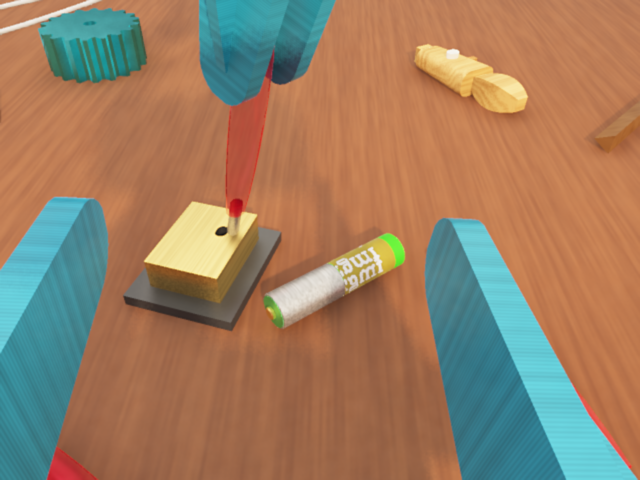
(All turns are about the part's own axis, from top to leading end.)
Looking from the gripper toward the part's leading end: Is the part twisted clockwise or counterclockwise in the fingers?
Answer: Counterclockwise

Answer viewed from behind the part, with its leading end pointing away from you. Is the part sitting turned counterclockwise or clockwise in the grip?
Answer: Counterclockwise

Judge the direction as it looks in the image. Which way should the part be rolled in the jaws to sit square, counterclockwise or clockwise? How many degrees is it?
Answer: 20° clockwise

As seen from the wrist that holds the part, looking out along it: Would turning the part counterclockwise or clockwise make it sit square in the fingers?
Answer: Clockwise
